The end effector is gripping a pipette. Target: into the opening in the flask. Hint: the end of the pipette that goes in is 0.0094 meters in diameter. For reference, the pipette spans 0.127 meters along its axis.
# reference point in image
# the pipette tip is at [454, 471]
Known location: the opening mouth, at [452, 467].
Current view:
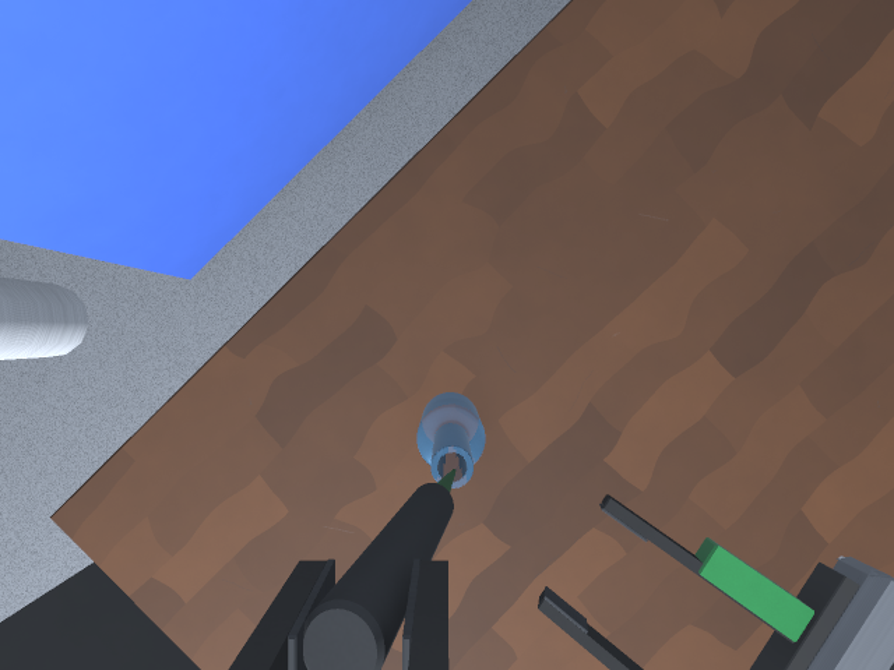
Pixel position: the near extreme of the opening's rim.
[451, 452]
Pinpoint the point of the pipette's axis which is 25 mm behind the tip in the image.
[444, 485]
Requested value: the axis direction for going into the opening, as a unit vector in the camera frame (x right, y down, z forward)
[0.00, 0.00, 1.00]
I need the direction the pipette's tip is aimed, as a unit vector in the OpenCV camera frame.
[0.17, 0.08, 0.98]
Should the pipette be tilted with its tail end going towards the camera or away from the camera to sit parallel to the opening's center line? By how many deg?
5 deg away
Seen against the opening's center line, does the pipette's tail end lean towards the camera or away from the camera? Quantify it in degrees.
5 deg towards
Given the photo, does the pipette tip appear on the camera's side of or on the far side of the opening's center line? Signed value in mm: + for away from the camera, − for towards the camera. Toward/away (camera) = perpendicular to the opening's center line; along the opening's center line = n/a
1.7
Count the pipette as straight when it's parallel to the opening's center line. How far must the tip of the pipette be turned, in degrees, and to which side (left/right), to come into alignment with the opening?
9 degrees, left
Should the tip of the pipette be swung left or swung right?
It should be swung left.
